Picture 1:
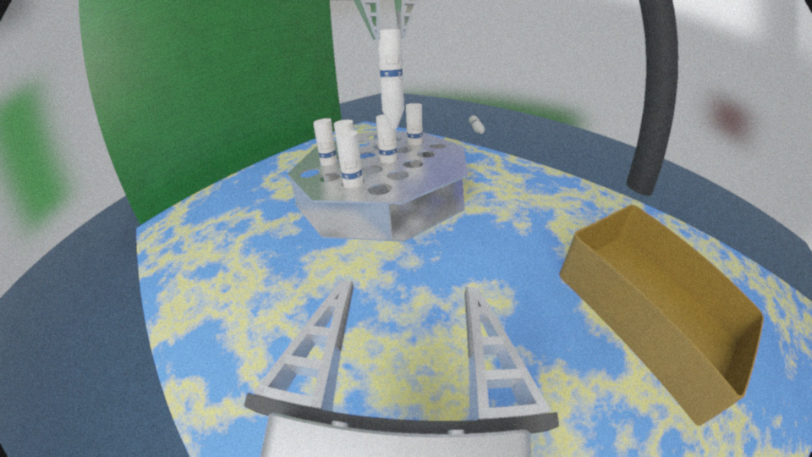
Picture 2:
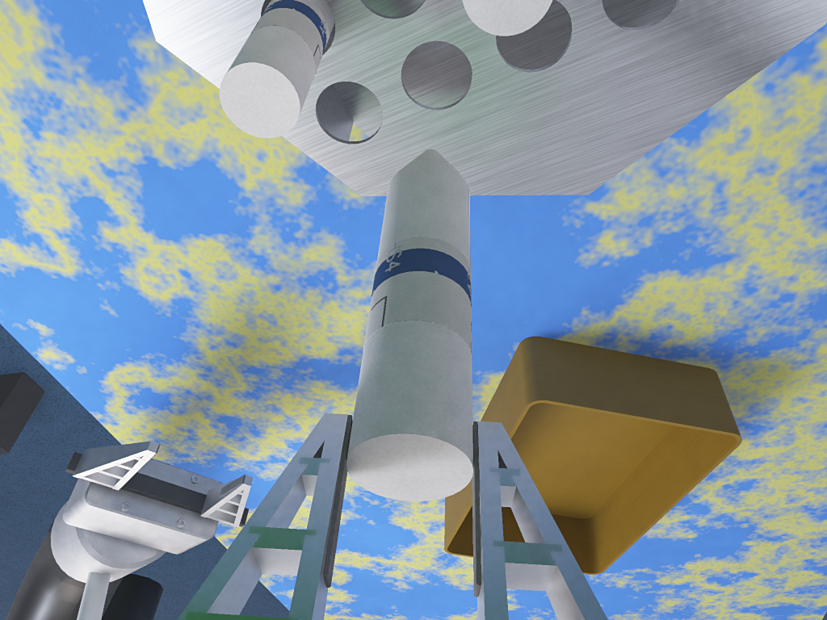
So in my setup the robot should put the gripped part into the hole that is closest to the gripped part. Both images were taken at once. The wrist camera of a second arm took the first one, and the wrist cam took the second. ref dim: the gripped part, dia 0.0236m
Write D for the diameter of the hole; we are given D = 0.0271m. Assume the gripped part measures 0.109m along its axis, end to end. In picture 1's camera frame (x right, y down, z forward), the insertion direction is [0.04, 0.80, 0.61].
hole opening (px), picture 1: [397, 175]
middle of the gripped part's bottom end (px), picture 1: [394, 127]
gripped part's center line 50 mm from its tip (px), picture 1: [391, 84]
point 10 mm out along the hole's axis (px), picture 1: [397, 167]
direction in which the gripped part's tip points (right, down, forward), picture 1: [0.04, 0.79, 0.61]
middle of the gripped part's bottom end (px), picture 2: [431, 157]
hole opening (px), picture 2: [436, 76]
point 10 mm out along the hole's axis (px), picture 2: [435, 88]
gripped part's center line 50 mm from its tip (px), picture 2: [423, 262]
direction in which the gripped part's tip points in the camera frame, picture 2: [0.06, -0.70, 0.71]
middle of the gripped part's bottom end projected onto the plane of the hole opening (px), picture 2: [436, 74]
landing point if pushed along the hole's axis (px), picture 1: [397, 174]
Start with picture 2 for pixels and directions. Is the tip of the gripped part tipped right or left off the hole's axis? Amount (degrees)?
0°
